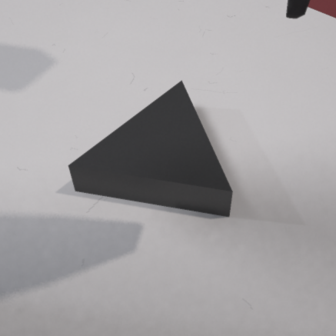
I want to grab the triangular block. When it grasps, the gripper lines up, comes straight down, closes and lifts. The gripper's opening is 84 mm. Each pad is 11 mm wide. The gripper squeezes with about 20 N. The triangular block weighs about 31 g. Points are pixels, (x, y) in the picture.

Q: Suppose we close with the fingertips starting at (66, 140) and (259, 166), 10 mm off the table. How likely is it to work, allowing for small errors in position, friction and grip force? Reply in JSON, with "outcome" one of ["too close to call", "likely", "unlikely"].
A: {"outcome": "too close to call"}
